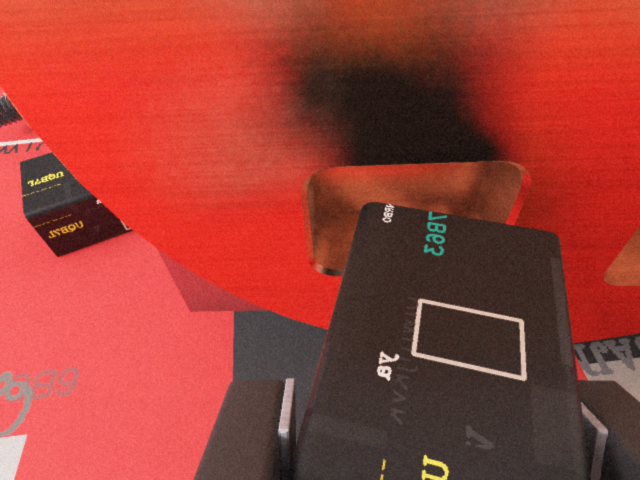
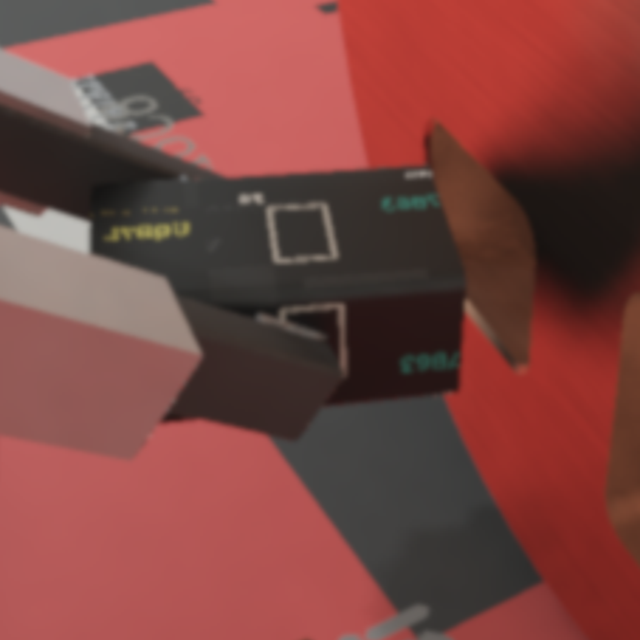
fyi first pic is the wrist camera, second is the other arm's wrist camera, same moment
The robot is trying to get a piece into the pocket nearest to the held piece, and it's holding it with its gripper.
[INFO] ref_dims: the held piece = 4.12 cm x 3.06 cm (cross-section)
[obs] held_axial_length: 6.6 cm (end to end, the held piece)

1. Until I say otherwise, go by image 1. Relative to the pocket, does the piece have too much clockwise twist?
Yes.

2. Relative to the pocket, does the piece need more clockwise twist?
No.

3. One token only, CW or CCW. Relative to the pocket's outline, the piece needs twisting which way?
CCW

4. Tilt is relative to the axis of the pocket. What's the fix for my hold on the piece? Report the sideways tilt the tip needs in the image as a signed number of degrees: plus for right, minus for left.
-13.0°

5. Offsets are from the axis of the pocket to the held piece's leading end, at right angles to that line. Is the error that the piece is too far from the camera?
Yes

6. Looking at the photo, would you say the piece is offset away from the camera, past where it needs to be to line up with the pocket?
Yes

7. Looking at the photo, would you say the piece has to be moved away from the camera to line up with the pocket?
No

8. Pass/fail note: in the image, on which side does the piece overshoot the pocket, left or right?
Right

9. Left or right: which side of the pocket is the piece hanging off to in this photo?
right

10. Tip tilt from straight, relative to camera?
5.5° away from the camera.
